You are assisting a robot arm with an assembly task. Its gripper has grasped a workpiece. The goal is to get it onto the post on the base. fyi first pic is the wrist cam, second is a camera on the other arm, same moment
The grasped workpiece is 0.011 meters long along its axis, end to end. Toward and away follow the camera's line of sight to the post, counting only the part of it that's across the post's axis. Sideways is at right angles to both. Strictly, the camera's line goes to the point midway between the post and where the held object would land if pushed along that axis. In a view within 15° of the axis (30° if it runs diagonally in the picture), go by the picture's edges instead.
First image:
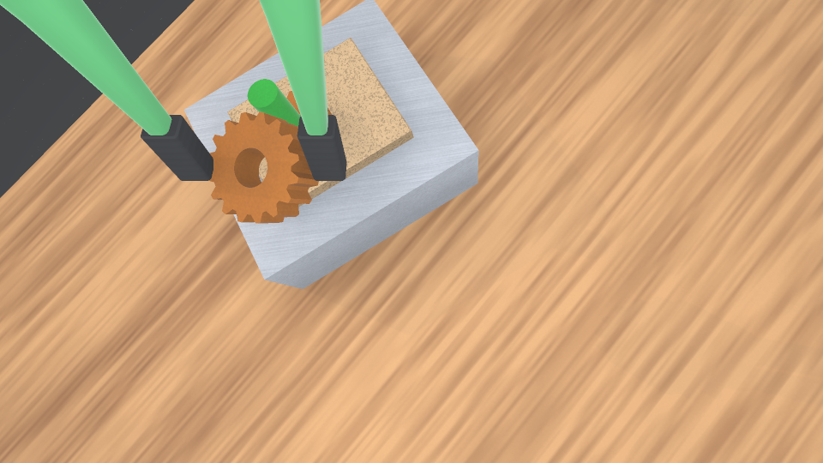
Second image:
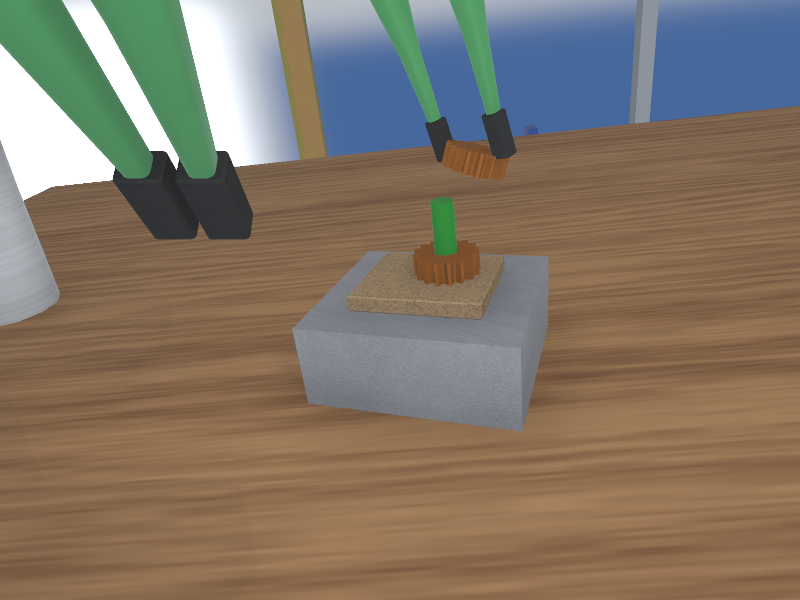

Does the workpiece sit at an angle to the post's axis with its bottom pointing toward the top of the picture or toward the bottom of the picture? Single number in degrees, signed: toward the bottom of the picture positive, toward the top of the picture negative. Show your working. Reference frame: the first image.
Bottom at x=274, y=171
10 mm back along its center line: x=253, y=168
If it were straight, that would be at x=259, y=159
The difference has a component of 10.4 px toward the bottom of the picture
At about 3.45 px/mm, that's 10.4 / 3.45 = 3.0 mm
Its top leans asin(3.0 / 10) = 17° that way, so its bottom points toward the top of the picture
Answer: -17
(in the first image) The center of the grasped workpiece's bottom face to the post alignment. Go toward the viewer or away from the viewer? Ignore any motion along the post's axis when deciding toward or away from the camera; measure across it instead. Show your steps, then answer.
The first image: bottom at x=274, y=171, post at x=262, y=93
The second image: bottom at x=472, y=170, post at x=441, y=200
Let g be the gap along the axis, d the offset away from the first image's camera, and s the offset downward in the first image
s ≈ 15.7 mm
In the first image it looks -19.3 mm out along the axis: 0.64 g + 0.76 d - 0.06 s = -19.3
In the second image it looks 13.4 mm out along the axis: 0.96 g - 0.29 d - 0.01 s = 13.4
Solving: g = 5.4 mm, d = -28.7 mm
Answer: Away
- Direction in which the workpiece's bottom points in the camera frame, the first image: [0.31, -0.03, 0.95]
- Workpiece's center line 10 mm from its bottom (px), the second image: x=477, y=150
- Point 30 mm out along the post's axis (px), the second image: x=436, y=135
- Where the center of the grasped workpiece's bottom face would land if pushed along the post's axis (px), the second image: x=473, y=181
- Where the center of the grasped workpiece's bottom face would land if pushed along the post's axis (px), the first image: x=281, y=177
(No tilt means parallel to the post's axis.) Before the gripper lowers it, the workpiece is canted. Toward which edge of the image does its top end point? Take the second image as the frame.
Right
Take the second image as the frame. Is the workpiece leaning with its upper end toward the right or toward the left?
Its upper end is leaning toward the right.
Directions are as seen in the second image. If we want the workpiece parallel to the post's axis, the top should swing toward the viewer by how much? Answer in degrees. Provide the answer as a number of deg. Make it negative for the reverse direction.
3
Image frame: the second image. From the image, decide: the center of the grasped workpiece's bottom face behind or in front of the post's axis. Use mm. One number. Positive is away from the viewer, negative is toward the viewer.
28.7
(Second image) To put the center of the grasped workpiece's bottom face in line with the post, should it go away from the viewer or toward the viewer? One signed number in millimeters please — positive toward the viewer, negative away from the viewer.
28.7
